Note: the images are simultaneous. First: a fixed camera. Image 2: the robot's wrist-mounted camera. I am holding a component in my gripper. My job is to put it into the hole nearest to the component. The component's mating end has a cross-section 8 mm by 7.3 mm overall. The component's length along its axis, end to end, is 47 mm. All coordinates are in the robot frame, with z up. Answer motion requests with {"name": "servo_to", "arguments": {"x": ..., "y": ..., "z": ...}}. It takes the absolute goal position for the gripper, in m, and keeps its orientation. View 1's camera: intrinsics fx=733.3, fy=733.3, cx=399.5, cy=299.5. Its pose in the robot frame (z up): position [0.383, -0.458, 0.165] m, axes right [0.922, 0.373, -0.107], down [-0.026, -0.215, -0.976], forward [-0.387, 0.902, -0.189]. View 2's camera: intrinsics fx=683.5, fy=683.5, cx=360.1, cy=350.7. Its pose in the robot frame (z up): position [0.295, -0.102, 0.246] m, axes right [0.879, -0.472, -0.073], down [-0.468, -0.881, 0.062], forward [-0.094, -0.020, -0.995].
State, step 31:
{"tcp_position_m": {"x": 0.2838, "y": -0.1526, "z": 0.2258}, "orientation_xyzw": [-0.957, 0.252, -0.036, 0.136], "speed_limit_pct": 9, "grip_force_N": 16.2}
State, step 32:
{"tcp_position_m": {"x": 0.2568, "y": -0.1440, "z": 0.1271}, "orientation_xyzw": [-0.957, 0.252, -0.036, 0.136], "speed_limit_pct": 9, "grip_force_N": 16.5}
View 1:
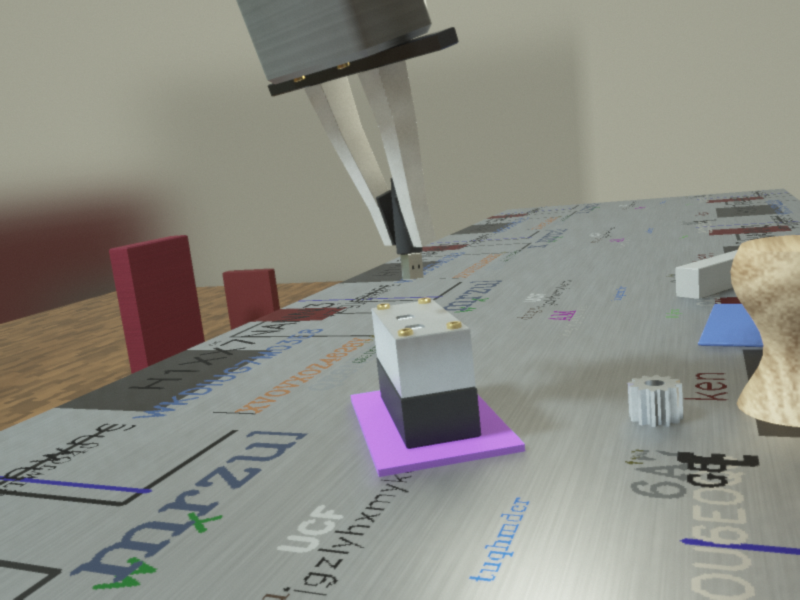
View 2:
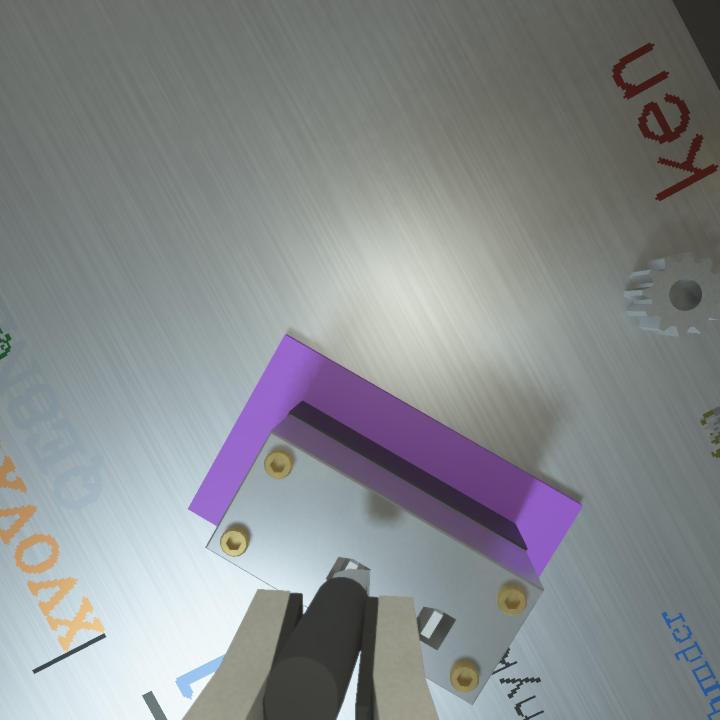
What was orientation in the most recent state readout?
[-0.957, 0.252, -0.036, 0.136]
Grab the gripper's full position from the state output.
{"x": 0.2568, "y": -0.1440, "z": 0.1271}
